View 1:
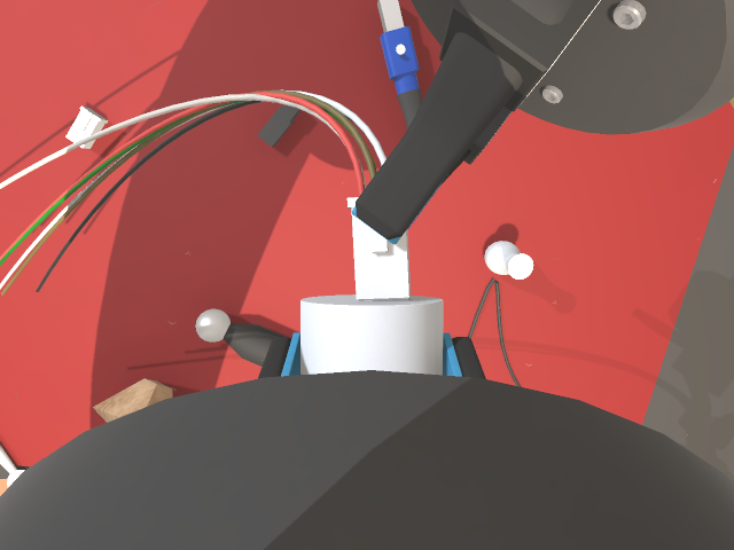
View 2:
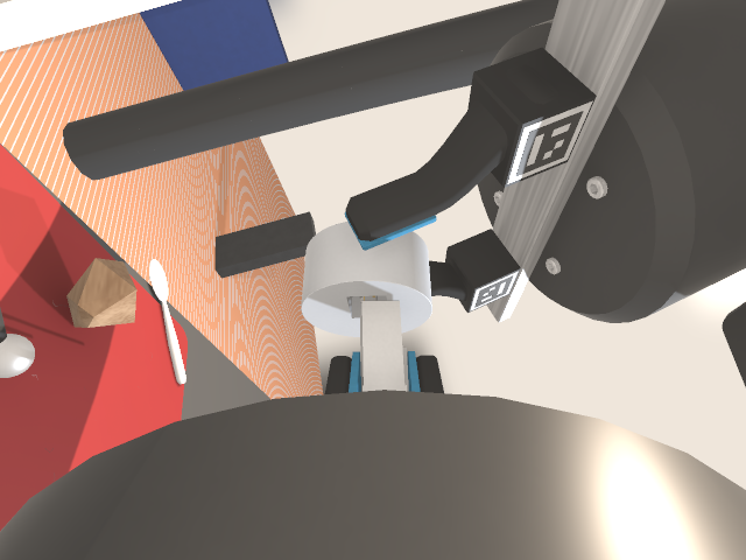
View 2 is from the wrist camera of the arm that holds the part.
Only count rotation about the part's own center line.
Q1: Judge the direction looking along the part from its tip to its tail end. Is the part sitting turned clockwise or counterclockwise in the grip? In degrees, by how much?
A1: Counterclockwise, 5 degrees
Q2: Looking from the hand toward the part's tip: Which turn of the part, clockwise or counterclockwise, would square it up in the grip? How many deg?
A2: Counterclockwise, 5 degrees
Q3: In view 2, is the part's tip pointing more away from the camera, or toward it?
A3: Away
